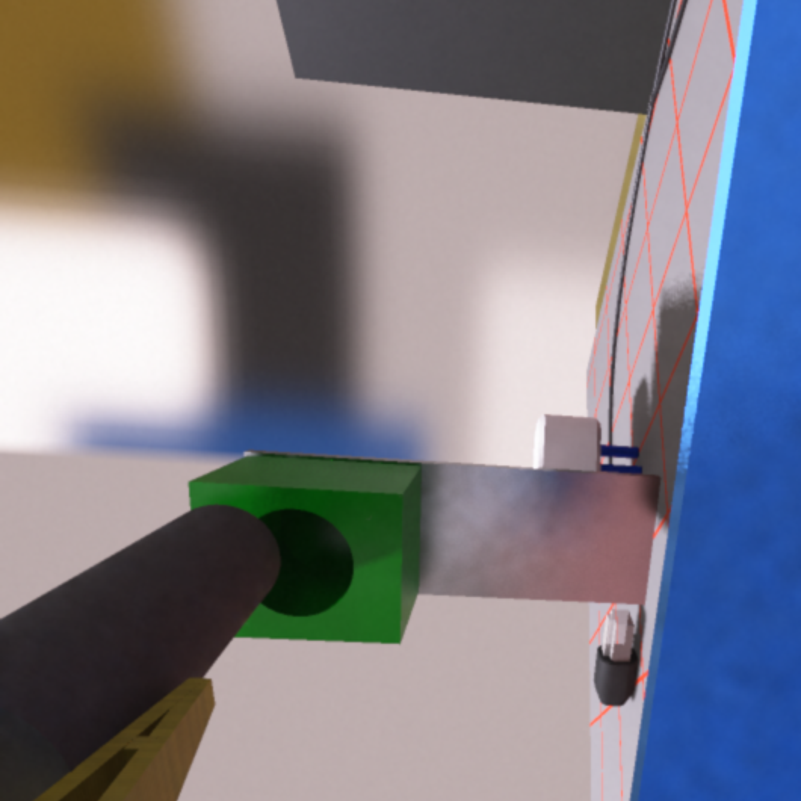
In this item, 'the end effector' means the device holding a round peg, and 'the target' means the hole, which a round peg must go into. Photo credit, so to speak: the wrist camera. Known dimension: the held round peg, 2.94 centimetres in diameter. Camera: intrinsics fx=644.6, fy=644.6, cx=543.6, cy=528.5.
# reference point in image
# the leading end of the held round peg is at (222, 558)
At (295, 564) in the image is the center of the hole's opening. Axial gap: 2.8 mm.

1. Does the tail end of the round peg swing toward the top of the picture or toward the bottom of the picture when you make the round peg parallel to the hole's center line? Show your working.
Tip at (222, 558)
50 mm back along its center line: (137, 632)
If it were straight, that would be at (111, 642)
The difference has a component of 8.9 px toward the top of the picture
At about 4.86 px/mm, that's 8.9 / 4.86 = 1.8 mm
Its tail end leans asin(1.8 / 50) = 2° that way, so its tip points toward the bottom of the picture
Answer: Down
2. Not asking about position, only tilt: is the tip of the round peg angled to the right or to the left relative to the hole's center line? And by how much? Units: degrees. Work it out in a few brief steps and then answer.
Tip at (222, 558)
50 mm back along its center line: (137, 632)
If it were straight, that would be at (111, 642)
The difference has a component of 26.7 px to the right
At about 5.39 px/mm, that's 26.7 / 5.39 = 5.0 mm
Its tail end leans asin(5.0 / 50) = 6° that way, so its tip points to the left
Answer: Left, 6 degrees
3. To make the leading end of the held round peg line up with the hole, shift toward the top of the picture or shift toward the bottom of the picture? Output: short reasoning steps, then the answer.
Tip at (222, 558), hole at (295, 564)
Gap along the axis ≈ 2.8 mm
Pushed straight in, it lands at (226, 555)
Its miss has a component of 10.3 px toward the top of the picture
Scale that way ≈ 3.52 px/mm
Offset = 10.3 / 3.52 = 2.9 mm
Answer: Down
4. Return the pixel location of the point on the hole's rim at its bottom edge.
(301, 616)
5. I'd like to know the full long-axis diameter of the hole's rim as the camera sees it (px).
119 px
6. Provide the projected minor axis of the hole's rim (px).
105 px
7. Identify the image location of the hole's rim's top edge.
(289, 508)
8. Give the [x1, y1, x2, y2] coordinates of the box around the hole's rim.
[236, 508, 353, 616]
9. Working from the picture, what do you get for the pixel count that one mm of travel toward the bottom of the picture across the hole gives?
3.5
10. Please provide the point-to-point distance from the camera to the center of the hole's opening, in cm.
18.9 cm
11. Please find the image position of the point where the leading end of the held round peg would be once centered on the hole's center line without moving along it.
(292, 567)
